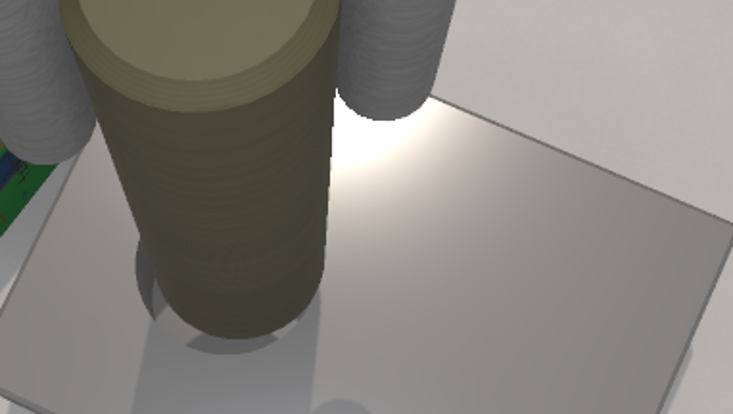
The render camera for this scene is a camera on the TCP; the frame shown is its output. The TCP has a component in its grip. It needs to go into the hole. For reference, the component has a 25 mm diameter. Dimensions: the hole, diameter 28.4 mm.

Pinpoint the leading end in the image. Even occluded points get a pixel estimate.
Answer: [239, 260]

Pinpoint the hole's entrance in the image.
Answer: [227, 263]

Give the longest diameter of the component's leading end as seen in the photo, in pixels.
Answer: 142

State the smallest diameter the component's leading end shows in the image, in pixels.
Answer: 135

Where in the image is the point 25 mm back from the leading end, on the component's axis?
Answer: [231, 203]

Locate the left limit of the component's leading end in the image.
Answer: [168, 261]

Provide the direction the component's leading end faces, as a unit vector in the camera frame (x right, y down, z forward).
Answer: [0.07, 0.21, 0.97]

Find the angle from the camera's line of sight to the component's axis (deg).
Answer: 17.2

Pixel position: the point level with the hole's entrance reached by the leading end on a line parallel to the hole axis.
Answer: [241, 272]

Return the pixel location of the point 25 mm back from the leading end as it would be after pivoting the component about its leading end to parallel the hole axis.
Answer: [232, 218]

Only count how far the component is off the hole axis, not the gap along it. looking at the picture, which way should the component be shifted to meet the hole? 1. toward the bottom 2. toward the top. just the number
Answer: 2

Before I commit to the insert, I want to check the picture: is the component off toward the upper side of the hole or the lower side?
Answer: It's off toward the lower side in the picture.

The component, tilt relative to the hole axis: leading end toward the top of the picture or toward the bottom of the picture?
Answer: down

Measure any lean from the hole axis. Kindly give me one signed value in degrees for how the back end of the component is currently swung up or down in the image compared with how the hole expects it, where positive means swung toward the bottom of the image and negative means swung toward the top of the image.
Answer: -4.7°
